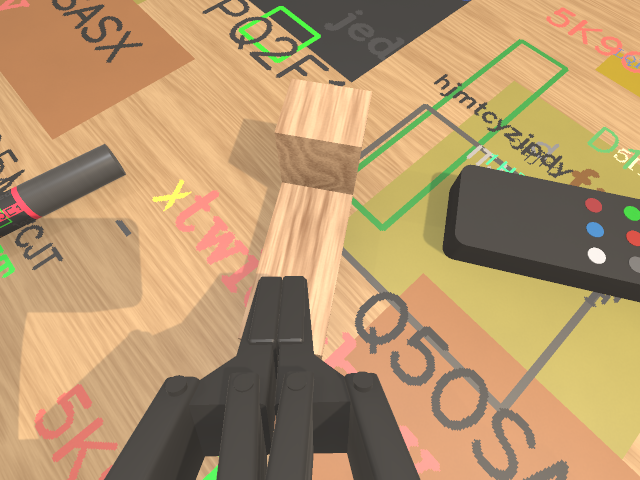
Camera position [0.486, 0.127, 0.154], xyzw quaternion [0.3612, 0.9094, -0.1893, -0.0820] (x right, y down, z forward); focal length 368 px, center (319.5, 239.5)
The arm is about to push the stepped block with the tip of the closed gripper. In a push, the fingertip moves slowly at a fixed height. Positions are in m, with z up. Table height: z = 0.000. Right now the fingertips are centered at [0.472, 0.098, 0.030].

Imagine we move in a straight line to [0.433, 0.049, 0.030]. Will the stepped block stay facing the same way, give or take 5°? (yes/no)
no

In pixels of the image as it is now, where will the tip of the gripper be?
[277, 152]

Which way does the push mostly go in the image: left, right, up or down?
up

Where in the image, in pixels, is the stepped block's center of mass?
[313, 200]

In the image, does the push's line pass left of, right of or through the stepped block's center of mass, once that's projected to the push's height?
Left of it
